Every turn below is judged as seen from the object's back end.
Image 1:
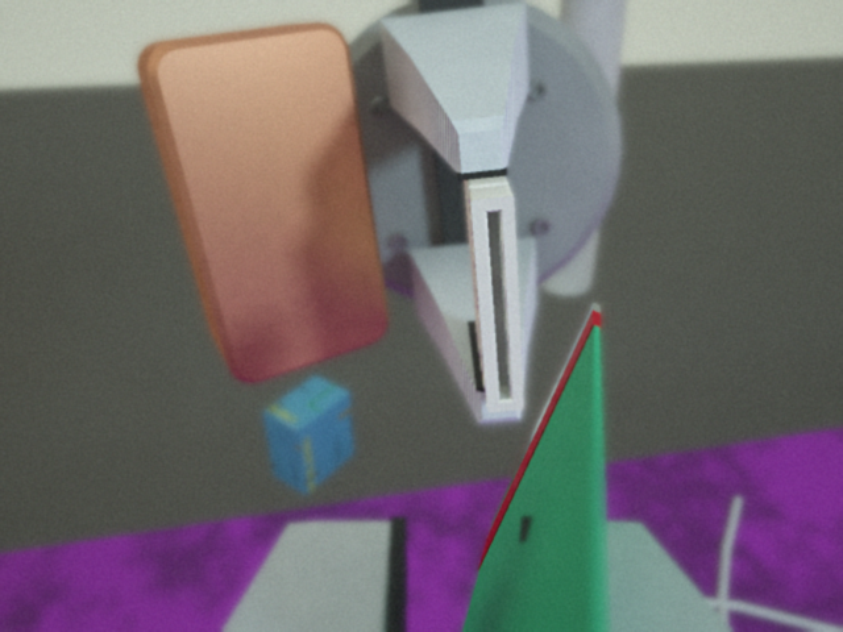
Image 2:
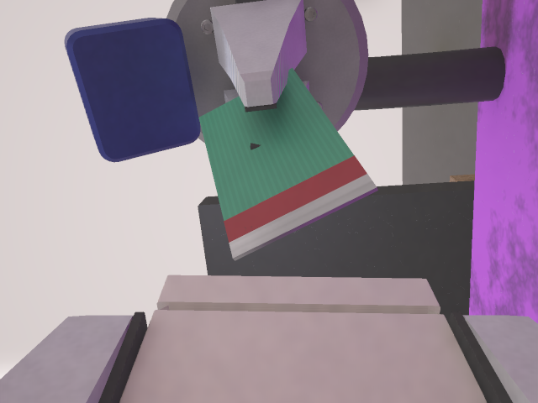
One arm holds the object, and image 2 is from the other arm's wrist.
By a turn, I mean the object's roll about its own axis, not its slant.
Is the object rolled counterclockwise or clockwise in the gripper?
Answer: clockwise
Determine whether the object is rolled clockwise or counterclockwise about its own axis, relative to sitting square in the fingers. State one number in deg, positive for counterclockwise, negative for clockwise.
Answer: -20
